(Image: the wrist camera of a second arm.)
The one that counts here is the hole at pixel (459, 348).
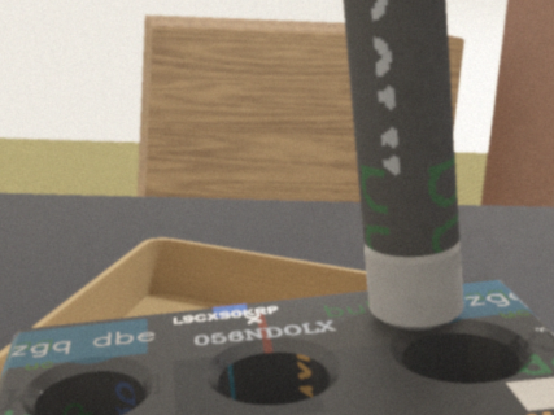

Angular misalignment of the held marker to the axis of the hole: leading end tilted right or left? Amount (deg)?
1 degree right
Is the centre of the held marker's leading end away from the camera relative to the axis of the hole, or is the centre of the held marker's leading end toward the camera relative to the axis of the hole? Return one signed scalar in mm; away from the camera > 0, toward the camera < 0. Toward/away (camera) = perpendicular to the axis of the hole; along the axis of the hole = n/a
10
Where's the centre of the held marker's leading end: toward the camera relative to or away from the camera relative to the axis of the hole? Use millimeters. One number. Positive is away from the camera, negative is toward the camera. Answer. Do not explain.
10
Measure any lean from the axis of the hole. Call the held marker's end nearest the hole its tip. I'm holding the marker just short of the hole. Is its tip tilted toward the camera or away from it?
Away from the camera.
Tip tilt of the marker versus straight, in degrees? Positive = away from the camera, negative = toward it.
+2°
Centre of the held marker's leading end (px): (416, 311)
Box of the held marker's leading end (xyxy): [377, 294, 456, 330]
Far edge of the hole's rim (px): (457, 323)
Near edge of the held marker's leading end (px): (416, 330)
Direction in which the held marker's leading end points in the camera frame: [0.15, 0.95, 0.26]
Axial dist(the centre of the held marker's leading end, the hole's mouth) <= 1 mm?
Yes
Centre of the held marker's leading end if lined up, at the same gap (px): (459, 346)
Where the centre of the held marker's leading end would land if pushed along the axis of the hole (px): (416, 313)
